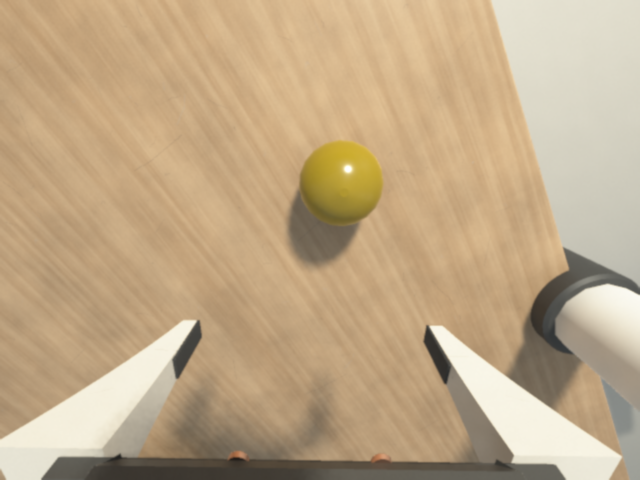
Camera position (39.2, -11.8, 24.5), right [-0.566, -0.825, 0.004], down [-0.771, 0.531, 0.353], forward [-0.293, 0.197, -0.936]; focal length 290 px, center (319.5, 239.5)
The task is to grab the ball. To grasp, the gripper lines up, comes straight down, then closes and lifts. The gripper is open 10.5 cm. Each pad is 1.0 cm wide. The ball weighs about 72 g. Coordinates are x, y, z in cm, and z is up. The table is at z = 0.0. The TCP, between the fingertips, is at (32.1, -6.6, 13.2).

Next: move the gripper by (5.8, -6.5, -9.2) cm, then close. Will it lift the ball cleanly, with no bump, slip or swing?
No.
